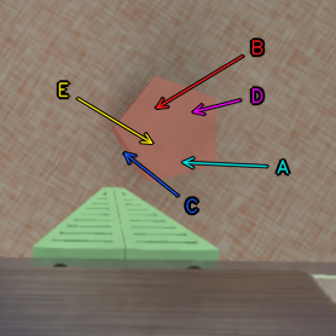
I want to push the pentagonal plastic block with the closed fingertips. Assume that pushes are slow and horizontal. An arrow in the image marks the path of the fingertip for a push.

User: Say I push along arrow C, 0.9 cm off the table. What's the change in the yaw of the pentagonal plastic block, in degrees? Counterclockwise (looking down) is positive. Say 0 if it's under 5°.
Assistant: -38
